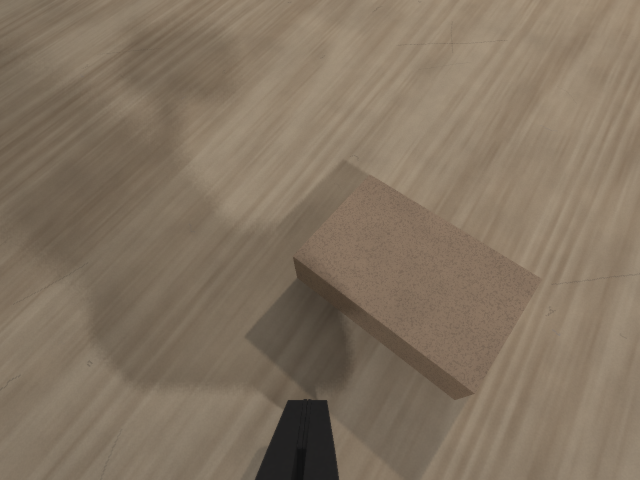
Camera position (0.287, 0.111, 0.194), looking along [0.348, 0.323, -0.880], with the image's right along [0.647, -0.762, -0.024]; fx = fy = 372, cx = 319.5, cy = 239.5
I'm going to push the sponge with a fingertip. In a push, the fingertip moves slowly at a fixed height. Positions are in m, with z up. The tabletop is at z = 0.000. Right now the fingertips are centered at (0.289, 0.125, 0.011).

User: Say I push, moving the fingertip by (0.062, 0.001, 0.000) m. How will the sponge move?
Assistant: It slides along with almost no turn.
